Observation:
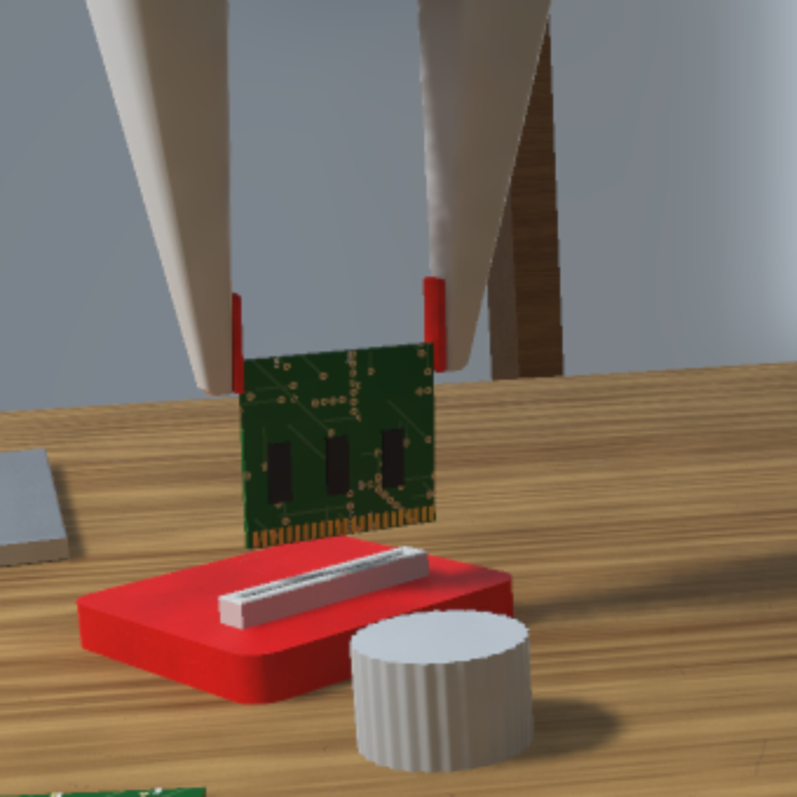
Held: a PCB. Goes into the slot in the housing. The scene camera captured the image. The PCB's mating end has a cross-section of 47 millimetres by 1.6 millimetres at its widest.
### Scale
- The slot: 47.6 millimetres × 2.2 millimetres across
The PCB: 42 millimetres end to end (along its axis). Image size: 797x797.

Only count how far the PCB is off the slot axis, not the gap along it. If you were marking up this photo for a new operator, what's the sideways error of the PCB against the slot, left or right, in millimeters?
Right, 4.2 mm
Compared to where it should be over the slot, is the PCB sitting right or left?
right
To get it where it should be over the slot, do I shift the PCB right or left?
left
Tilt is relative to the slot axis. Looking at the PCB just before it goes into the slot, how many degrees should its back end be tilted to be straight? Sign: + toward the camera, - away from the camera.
-2°
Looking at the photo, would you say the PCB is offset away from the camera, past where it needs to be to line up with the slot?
Yes
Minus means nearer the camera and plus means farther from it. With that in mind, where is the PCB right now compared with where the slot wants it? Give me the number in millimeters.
+3.8 mm
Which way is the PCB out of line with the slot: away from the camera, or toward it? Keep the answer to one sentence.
It is out of line away from the camera.
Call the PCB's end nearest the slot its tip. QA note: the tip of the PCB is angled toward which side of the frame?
Left
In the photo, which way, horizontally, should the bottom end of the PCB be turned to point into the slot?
Right
